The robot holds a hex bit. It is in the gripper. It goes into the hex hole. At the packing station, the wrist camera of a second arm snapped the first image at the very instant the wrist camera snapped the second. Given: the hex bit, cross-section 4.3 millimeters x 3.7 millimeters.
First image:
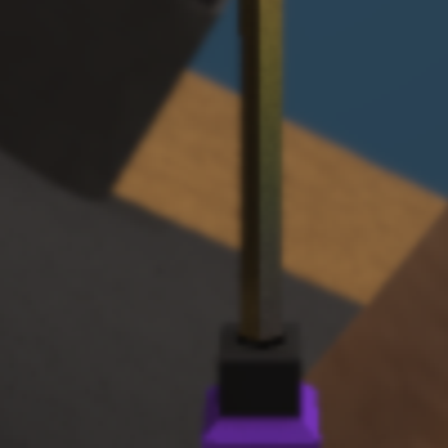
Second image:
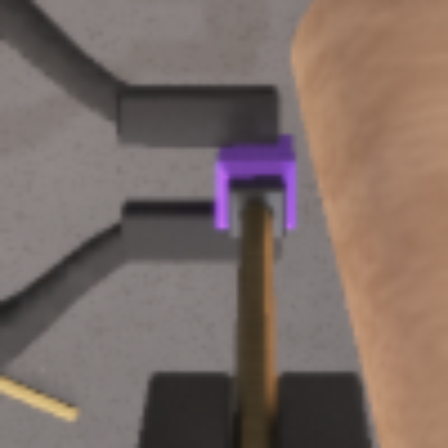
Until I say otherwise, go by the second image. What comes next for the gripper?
It's lined up and straight, so push it straight in.
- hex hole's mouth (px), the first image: [260, 338]
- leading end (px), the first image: [260, 333]
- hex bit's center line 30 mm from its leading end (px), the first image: [260, 6]
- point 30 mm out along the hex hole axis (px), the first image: [259, 11]
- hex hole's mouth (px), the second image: [256, 214]
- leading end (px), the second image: [256, 216]
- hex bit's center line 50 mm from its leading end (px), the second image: [255, 384]
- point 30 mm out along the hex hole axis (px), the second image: [256, 302]
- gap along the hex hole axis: 0 mm
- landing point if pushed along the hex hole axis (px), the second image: [256, 215]
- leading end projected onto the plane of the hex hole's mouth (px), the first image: [260, 338]
